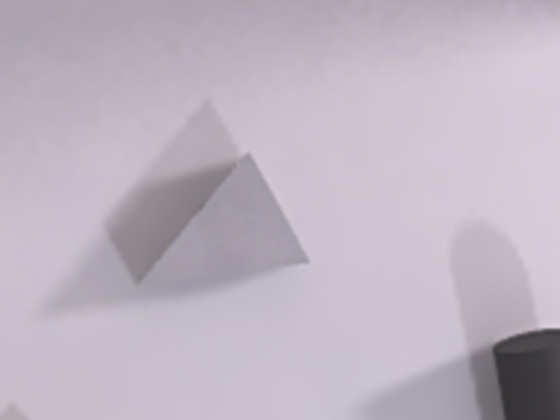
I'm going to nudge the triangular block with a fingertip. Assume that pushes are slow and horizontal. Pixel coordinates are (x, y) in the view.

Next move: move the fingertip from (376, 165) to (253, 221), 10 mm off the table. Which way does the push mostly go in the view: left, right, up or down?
left

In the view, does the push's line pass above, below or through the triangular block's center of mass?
Through it

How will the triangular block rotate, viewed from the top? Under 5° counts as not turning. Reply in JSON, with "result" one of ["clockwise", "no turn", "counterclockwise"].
{"result": "no turn"}
